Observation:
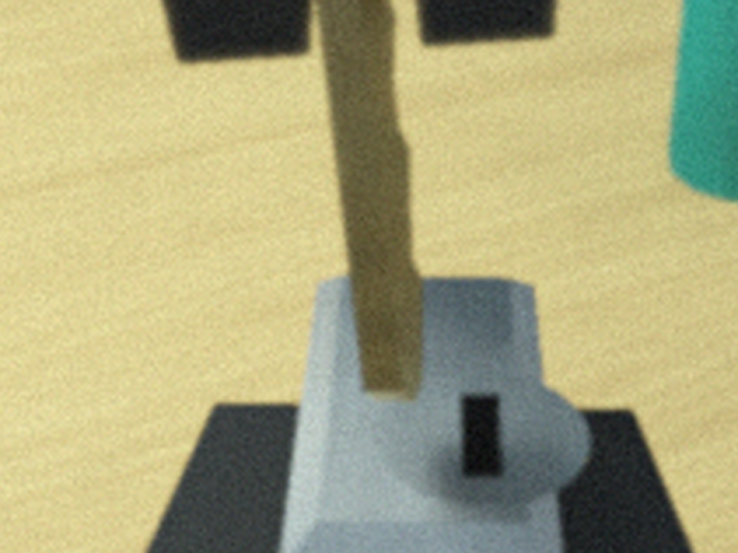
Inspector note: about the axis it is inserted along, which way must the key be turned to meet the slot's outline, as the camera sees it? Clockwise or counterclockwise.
counterclockwise
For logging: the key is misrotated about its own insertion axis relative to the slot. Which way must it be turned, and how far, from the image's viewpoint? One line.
counterclockwise 10 degrees
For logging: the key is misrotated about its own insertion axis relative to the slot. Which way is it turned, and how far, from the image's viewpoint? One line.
clockwise 10 degrees
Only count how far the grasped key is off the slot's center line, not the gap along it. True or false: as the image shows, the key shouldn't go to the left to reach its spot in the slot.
True
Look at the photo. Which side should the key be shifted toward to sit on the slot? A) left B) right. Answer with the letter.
B
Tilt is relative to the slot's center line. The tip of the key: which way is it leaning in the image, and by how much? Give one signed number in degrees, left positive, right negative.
-5°
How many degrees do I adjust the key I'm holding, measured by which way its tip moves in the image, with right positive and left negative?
-5°
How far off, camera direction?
1 mm too close to the camera.
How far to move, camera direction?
1 mm away from the camera.
